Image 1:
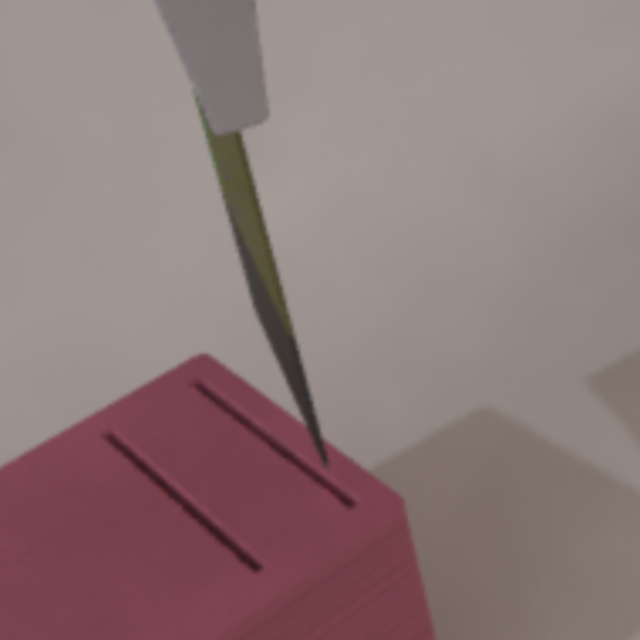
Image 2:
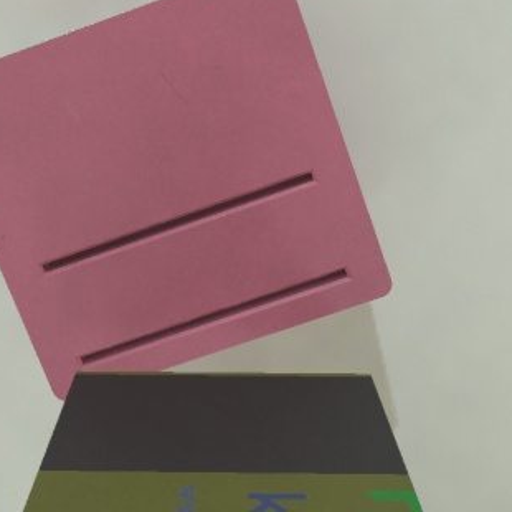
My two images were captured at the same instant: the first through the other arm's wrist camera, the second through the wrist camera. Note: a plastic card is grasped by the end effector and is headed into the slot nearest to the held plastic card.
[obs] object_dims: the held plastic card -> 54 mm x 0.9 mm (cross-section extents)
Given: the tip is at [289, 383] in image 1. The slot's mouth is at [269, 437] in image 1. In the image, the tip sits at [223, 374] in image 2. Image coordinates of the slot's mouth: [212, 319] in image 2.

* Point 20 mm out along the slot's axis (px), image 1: [245, 354]
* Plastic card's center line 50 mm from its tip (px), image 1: [226, 154]
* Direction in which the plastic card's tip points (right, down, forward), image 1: [0.13, 0.83, 0.54]
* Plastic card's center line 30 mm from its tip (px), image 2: [223, 479]
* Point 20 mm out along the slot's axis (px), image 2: [210, 370]
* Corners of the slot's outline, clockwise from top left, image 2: [82, 358], [342, 270], [345, 279], [85, 366]
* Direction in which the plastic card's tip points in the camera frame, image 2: [0.01, -0.17, 0.99]
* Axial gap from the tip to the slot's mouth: 9.0 mm
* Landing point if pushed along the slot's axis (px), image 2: [223, 350]
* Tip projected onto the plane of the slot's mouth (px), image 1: [299, 420]

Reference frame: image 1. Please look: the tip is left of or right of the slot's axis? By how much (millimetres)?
Right, 6.4 mm

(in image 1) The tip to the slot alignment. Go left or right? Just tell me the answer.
Left

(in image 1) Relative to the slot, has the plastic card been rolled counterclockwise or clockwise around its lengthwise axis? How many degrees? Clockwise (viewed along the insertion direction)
Clockwise, 20°

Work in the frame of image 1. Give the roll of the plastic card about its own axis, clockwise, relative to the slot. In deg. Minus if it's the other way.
20

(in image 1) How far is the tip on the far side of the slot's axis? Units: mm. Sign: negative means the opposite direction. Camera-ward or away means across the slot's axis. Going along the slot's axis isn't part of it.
2.6

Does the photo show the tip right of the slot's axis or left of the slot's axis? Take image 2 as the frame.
Right

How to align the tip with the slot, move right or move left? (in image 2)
Left
